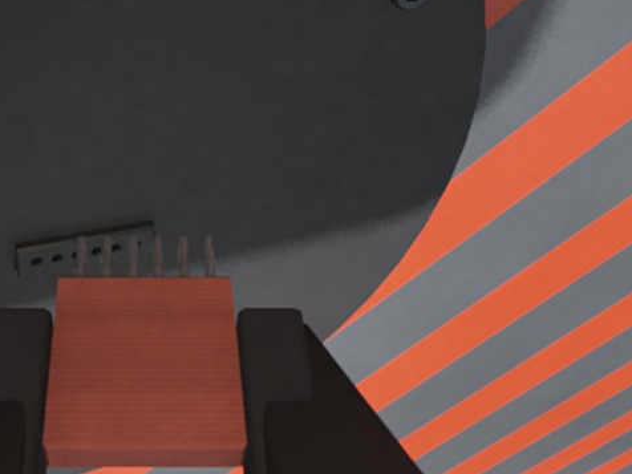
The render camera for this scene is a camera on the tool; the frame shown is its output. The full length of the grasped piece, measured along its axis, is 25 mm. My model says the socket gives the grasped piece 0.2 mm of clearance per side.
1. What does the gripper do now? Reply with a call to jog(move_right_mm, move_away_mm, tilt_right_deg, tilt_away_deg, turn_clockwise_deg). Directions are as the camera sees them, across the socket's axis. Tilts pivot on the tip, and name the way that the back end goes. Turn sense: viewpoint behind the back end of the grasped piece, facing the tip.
jog(-6.6, 14.2, 16, 6, 4)
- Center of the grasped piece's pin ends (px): (144, 239)
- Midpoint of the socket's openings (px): (87, 253)
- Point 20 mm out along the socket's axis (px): (133, 384)
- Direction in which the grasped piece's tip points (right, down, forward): [0.00, -0.75, 0.66]
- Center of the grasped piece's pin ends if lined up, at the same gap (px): (115, 335)
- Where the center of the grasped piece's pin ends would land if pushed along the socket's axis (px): (109, 156)
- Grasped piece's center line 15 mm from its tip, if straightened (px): (194, 357)
